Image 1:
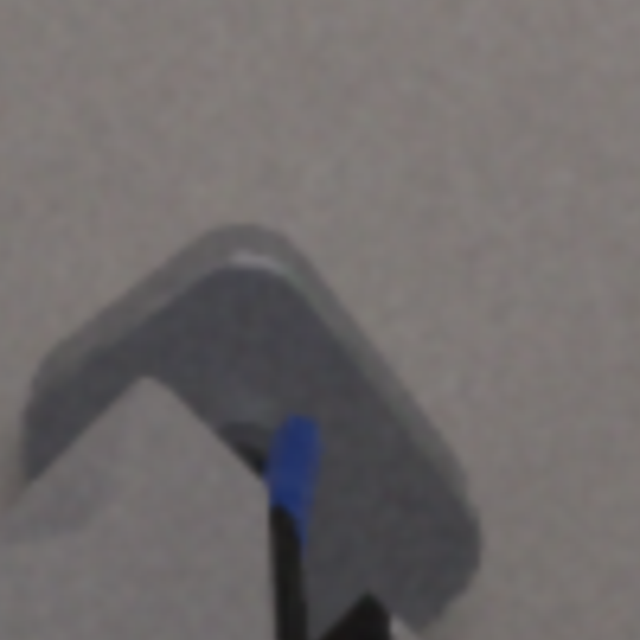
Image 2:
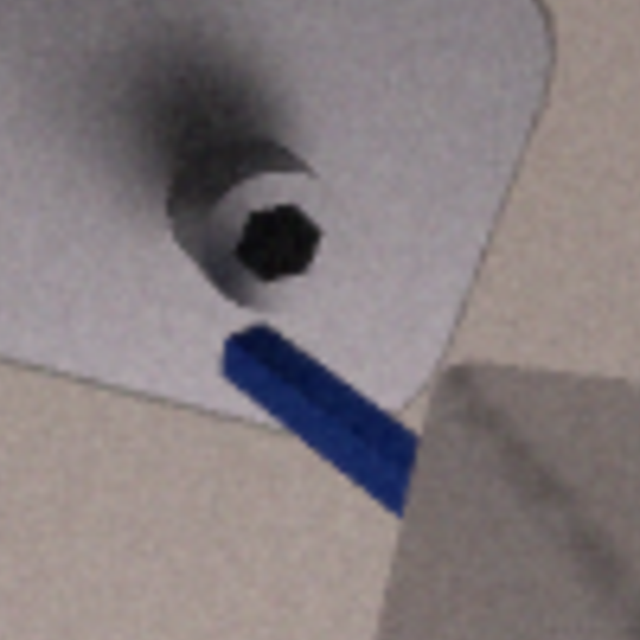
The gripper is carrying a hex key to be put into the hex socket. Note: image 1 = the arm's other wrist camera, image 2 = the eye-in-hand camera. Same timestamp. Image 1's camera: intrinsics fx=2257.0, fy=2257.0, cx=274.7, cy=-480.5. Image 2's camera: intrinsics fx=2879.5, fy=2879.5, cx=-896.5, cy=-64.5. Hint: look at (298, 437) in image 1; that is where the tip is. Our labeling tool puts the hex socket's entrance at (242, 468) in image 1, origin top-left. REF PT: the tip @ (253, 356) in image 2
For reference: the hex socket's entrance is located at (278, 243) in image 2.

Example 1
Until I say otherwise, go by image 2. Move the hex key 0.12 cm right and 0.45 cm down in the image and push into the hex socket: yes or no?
No. That move goes the wrong way. Swing the hex key's tail end 7° left, pivoting on its tip. Roll it 8° clockwise, as seen from its tail end. Shift the hex key 0.12 cm right and 0.45 cm up in the image. Then push it straight in.
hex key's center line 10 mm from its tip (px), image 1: (287, 493)
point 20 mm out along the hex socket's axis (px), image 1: (246, 610)
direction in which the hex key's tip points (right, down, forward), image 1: [0.08, 0.06, 0.99]
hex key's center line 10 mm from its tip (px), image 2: (367, 444)
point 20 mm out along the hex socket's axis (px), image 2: (464, 428)
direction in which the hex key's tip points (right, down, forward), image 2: [-0.05, -0.20, 0.98]
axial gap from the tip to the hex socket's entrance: 0.17 cm
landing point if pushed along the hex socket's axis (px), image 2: (240, 341)
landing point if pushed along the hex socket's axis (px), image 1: (298, 427)
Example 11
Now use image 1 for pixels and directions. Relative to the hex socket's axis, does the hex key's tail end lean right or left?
left
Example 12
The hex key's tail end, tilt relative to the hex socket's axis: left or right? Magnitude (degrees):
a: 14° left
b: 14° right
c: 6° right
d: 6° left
d
